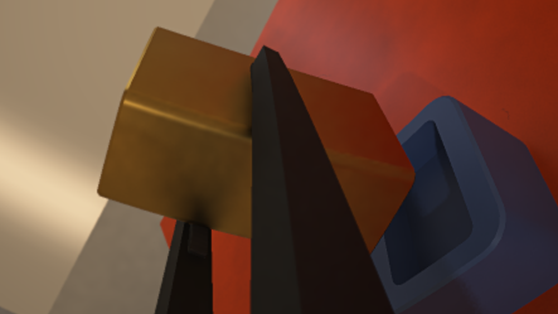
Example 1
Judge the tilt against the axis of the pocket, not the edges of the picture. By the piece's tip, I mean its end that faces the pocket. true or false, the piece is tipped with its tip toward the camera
true

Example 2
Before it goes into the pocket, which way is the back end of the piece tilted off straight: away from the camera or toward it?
The back end is tilted 10° away from the camera.

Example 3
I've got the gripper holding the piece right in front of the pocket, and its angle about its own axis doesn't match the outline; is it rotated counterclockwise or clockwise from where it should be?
It's rotated 12° counterclockwise from where it should be.

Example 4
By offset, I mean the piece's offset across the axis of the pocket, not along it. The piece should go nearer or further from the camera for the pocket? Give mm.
Further, 1 mm.

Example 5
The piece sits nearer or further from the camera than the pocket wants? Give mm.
Nearer, 1 mm.

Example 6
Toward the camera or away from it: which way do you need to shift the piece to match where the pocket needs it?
Away

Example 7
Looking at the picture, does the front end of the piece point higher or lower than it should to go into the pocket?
higher

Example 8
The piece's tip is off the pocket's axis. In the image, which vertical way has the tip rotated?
Up

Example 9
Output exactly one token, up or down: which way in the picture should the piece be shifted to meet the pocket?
down

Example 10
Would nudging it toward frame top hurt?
Yes

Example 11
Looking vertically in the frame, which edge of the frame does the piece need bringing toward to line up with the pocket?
The bottom edge
